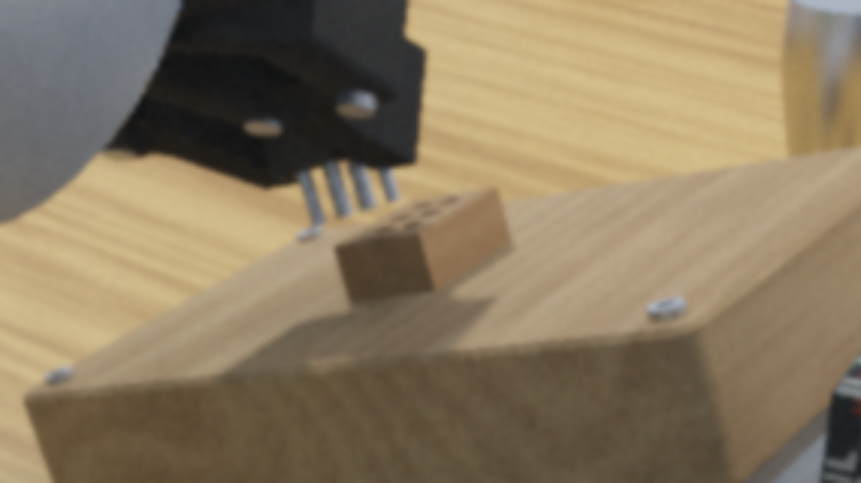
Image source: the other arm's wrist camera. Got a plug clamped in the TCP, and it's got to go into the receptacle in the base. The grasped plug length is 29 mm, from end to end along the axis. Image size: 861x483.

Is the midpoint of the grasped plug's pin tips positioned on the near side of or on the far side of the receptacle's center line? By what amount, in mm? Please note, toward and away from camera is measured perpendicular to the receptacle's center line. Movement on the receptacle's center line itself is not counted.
Can't tell exactly from this view: probably between 14 mm to the near side and 4 mm to the near side. I'd look again from closer, or from another side.
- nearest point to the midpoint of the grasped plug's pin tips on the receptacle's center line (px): x=408, y=189
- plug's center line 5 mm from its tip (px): x=346, y=177
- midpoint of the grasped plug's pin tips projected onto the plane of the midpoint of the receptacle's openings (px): x=364, y=239
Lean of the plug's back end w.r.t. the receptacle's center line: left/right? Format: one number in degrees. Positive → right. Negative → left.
0
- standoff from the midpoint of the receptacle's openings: 4 mm
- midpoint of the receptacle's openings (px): x=415, y=215
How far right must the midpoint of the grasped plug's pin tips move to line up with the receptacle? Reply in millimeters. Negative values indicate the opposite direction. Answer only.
8
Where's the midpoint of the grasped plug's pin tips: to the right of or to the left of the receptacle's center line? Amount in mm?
8 mm left
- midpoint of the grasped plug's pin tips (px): x=357, y=213
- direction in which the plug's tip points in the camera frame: [0.30, 0.94, 0.19]
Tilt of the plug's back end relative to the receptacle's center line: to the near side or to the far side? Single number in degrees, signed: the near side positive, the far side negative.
-11
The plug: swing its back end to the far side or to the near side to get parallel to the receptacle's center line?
near side
